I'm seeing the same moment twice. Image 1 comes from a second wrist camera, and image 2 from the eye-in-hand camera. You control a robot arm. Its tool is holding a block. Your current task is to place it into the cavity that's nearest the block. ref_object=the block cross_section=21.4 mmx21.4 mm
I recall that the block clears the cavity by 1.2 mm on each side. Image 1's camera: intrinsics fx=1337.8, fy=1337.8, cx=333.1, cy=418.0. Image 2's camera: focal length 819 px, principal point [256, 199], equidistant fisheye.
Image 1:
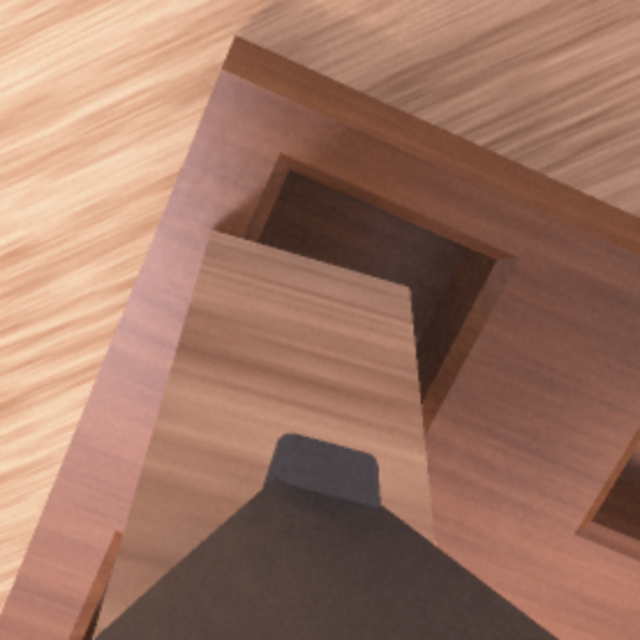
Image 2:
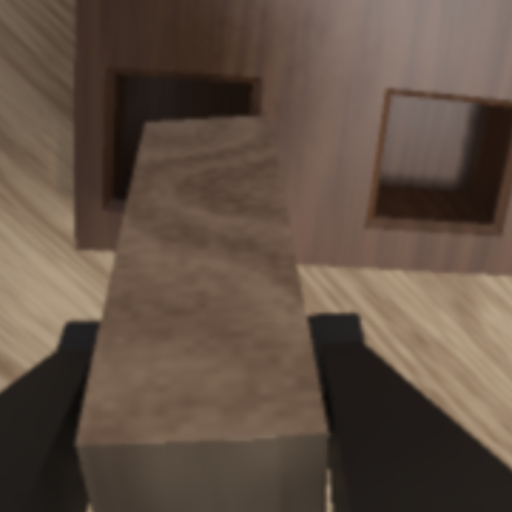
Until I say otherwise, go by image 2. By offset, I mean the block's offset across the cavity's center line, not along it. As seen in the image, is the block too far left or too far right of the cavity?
Too far right
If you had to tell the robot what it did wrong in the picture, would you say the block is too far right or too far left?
I'd say it's too far right.
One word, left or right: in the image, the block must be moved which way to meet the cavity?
left
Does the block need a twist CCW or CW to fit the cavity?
It needs a 7° twist CW.
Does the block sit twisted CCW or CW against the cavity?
It sits twisted 7° CCW.
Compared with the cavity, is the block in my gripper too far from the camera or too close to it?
It's too far from the camera.
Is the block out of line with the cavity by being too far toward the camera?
No
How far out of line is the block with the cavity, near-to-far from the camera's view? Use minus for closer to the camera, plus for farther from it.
+4.7 mm
